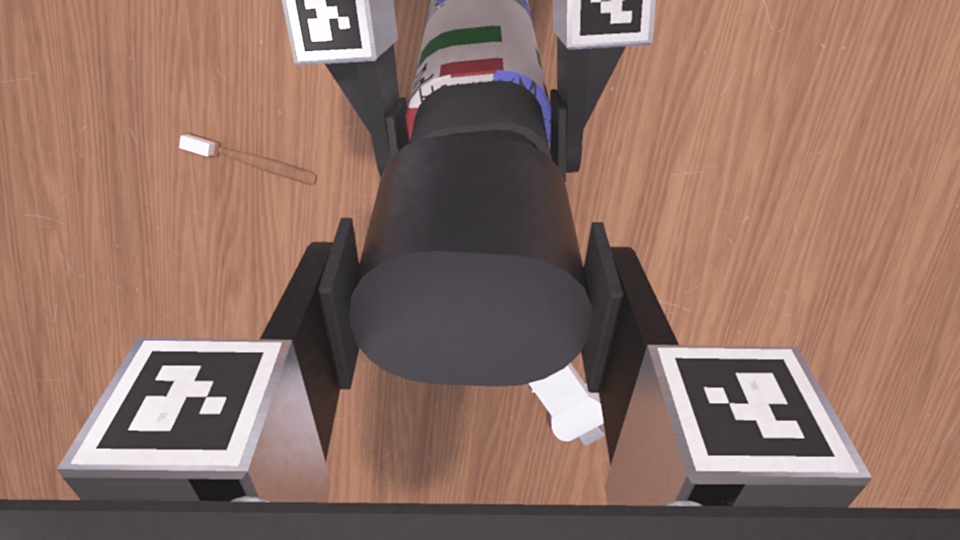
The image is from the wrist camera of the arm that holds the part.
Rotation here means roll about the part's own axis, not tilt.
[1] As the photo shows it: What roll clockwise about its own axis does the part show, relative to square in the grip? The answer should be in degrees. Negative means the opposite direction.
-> 2.8
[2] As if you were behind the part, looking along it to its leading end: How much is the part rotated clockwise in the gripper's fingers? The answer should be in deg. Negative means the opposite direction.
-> 2.8
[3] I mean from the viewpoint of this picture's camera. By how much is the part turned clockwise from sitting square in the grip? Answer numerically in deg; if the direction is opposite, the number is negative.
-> 2.8
